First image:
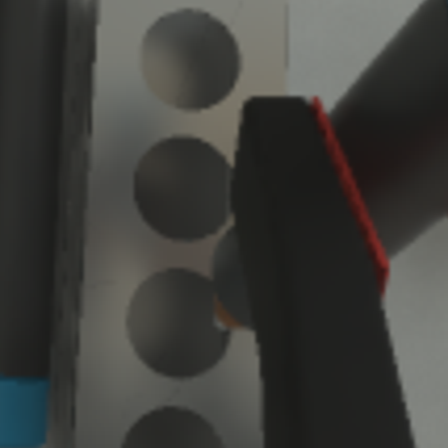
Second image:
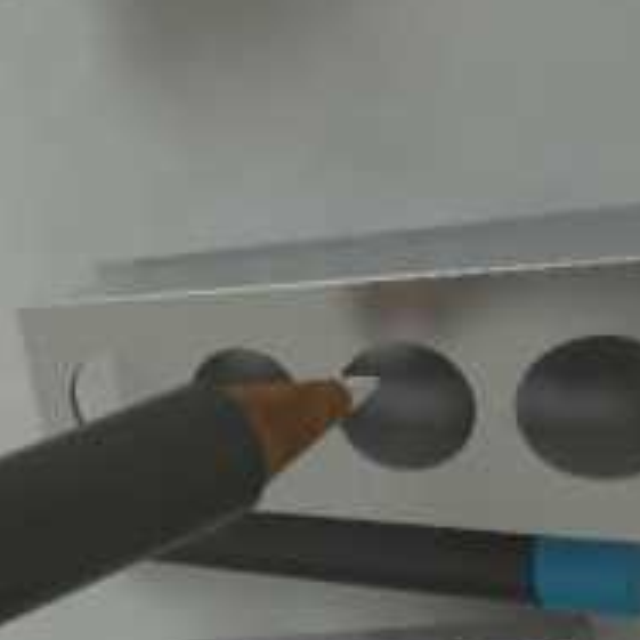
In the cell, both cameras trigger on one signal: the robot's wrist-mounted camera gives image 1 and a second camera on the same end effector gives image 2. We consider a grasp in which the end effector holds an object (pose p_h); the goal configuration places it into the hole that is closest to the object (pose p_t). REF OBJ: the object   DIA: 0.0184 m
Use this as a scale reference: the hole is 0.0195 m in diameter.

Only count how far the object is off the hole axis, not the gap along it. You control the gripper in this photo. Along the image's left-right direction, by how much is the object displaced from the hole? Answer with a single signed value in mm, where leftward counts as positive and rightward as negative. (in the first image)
-6.2 mm

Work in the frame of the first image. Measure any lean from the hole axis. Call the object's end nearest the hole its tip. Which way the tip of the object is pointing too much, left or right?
It points too much to the left.

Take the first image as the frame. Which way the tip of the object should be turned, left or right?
It should be turned to the right.

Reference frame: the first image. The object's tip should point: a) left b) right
b

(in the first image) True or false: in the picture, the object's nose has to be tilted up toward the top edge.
True

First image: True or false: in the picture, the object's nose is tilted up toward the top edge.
False
